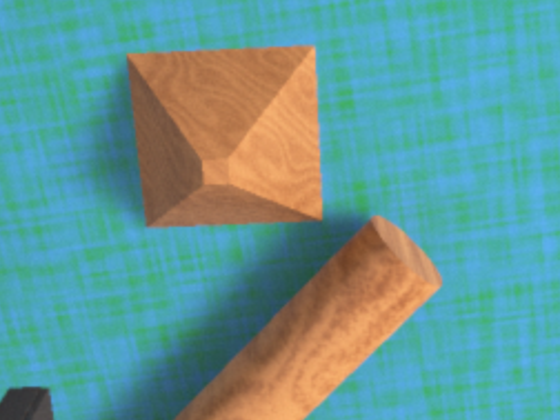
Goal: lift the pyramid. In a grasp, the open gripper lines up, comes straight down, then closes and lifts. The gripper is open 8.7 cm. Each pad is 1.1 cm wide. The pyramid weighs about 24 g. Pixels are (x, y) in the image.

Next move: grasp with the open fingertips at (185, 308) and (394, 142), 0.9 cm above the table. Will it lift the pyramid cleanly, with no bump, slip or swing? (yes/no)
no
